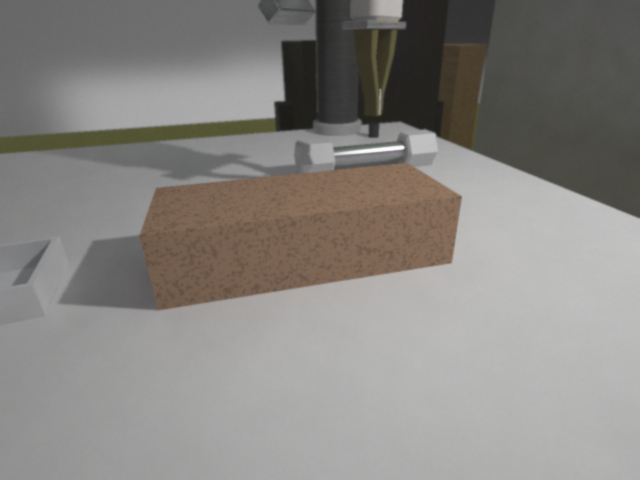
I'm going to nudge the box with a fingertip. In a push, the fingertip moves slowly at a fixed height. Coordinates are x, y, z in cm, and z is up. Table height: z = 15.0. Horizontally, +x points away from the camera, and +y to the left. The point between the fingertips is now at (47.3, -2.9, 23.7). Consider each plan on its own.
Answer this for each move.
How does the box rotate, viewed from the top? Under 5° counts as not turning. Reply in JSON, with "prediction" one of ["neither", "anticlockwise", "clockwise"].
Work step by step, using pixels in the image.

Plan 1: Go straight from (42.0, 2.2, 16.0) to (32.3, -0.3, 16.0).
Center of mass: (302, 225)
Path: (325, 204) to (358, 250)
Looking along the push, its line passes 4.0 cm left of the center of mass.
Pushing on the left turns it clockwise.
Answer: {"prediction": "clockwise"}

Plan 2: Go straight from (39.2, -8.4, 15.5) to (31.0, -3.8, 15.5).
Center of mass: (302, 225)
Path: (437, 217) to (406, 262)
Looking along the push, its line passes 8.0 cm left of the center of mass.
Pushing on the left turns it clockwise.
Answer: {"prediction": "clockwise"}

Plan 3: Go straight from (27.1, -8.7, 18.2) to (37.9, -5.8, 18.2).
Center of mass: (302, 225)
Path: (498, 256) to (416, 196)
Looking along the push, its line passes 10.7 cm right of the center of mass.
Pushing on the right turns it counterclockwise.
Answer: {"prediction": "anticlockwise"}

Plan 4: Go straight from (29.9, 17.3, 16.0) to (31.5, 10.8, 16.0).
Center of mass: (302, 225)
Path: (121, 269) to (215, 256)
The line of the push goes through the center of mass.
That leaves almost no lever to turn it.
Answer: {"prediction": "neither"}
